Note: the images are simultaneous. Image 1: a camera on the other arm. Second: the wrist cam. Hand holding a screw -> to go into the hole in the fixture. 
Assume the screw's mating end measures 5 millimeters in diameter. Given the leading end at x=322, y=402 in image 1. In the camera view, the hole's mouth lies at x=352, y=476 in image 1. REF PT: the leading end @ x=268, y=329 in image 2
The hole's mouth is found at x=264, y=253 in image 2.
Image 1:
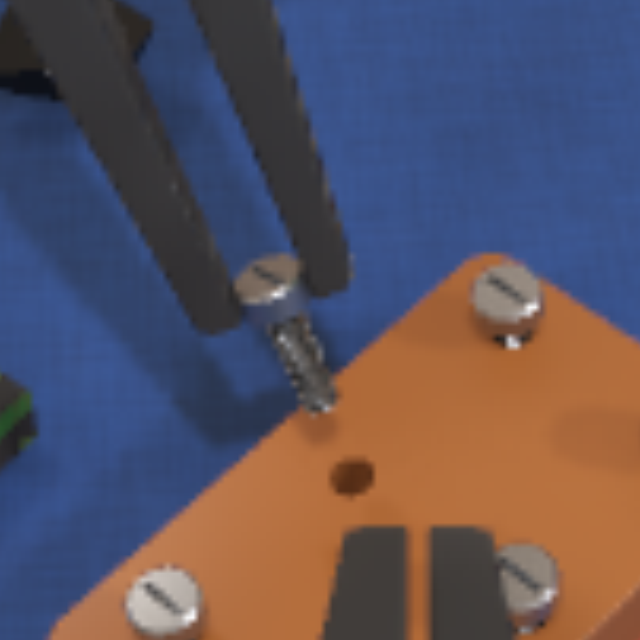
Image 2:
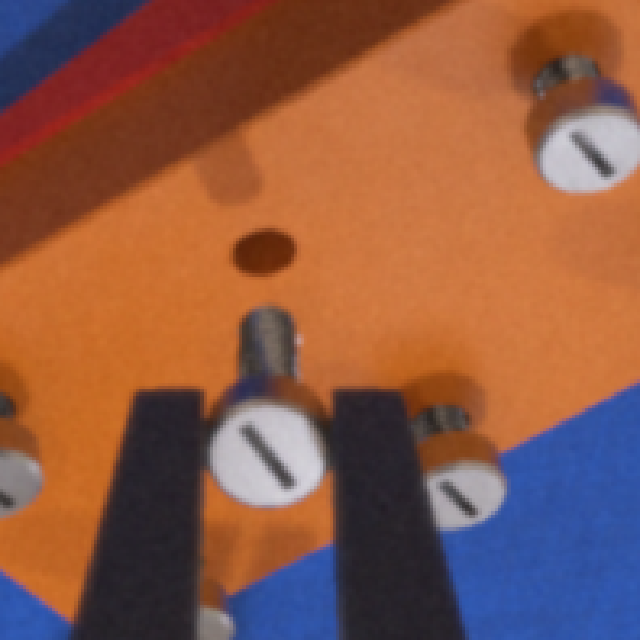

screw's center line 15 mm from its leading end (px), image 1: x=281, y=309
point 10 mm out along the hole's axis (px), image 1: x=340, y=433
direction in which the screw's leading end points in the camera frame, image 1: [0.31, 0.80, 0.51]
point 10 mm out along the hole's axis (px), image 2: x=280, y=336
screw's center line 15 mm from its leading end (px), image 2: x=268, y=421
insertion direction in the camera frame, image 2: [-0.14, -0.65, 0.75]
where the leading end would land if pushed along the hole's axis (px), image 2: x=247, y=225
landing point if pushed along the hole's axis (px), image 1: x=336, y=457

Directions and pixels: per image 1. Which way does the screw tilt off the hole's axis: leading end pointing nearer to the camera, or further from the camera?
nearer

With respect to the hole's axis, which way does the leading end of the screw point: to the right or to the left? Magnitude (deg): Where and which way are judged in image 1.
right, 7 deg

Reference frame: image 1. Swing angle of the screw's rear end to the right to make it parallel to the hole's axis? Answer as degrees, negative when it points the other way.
+7

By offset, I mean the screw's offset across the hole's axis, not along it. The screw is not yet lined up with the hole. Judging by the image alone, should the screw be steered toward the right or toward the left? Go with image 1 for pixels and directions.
Toward the right

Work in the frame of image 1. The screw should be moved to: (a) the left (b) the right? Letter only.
b

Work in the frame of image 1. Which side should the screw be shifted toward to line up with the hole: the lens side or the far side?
the lens side

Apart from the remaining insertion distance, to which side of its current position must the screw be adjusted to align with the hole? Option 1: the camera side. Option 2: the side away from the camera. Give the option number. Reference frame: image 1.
1

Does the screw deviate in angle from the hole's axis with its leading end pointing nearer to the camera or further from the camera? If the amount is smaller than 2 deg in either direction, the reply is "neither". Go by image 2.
further

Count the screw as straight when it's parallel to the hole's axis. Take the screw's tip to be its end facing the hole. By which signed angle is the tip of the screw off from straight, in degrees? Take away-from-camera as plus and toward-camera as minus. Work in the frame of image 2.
+20°

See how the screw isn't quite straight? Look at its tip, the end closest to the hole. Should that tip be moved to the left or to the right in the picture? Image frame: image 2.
Left

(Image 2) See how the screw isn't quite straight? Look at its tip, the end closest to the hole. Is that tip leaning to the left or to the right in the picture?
Right
